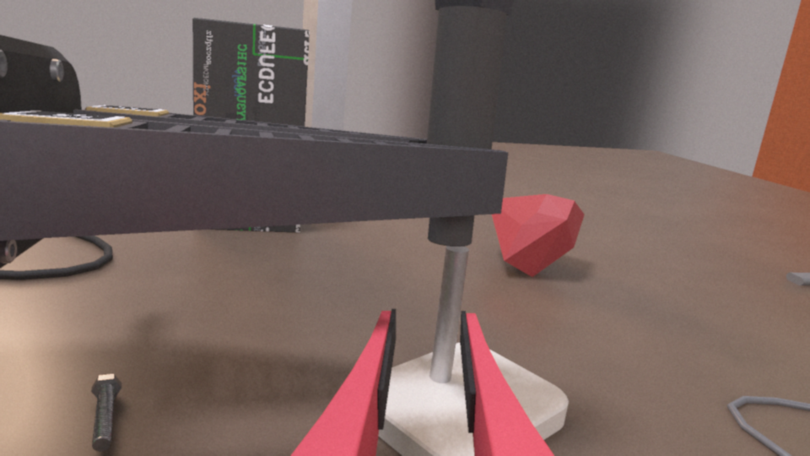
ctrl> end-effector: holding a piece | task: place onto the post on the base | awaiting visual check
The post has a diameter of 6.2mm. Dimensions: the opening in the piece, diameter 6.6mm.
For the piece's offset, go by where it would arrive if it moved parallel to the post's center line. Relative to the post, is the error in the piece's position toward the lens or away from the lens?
Toward the lens

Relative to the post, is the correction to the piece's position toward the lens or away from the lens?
Away from the lens

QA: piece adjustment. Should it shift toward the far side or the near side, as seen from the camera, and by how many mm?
Far side, 3.4 mm

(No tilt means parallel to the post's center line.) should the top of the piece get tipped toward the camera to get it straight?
yes

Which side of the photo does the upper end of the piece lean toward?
The left.

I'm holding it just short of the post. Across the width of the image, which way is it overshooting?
To the left.

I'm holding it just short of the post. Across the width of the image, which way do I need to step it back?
To the right.
